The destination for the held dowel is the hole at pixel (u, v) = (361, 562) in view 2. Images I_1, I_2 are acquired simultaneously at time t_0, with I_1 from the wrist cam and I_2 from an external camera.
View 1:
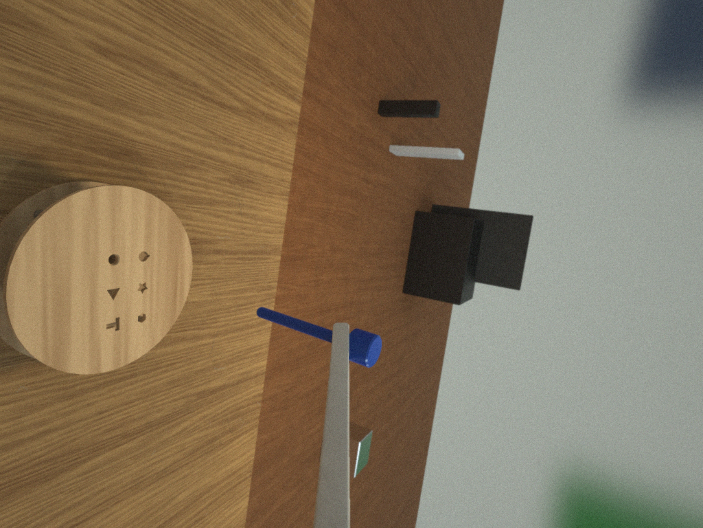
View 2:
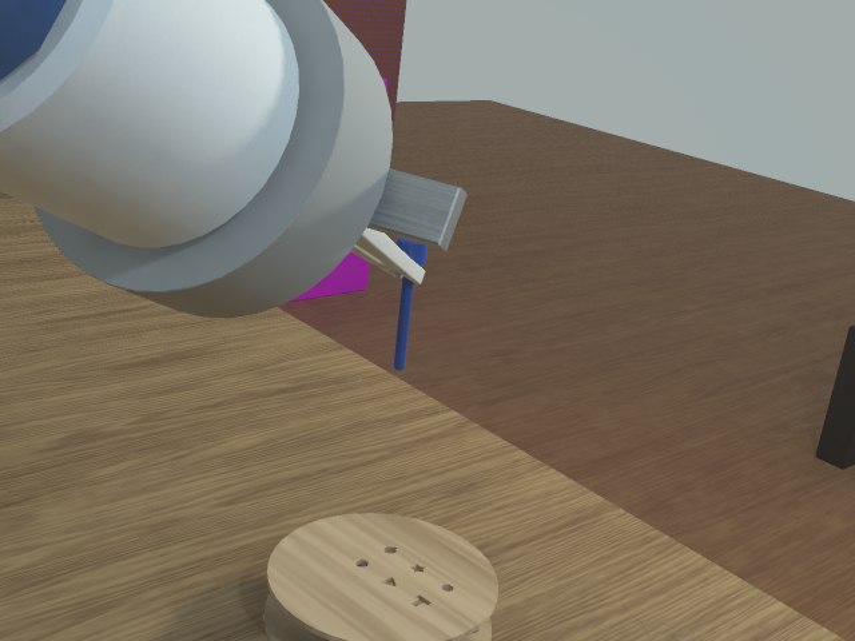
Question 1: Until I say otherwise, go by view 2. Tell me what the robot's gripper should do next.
Swing the held dowel's back end 3° away from the camera, pivoting on its tip. Move the held dowel 6.1 mm left and 2.7 mm away from the camera. Then guide it straight in.
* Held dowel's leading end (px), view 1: [257, 310]
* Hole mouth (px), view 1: [113, 259]
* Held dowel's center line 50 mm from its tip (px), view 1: [368, 349]
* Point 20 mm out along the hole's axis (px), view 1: [141, 266]
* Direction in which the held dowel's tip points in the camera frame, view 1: [-0.86, -0.20, 0.47]
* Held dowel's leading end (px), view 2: [398, 370]
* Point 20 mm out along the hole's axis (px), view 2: [366, 519]
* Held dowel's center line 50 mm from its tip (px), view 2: [411, 244]
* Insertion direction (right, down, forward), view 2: [-0.11, 0.93, 0.34]
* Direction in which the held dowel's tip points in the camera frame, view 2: [-0.10, 0.91, 0.40]
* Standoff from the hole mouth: 86.8 mm
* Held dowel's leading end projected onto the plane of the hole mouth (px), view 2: [376, 568]
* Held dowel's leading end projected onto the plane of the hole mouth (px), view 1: [118, 271]
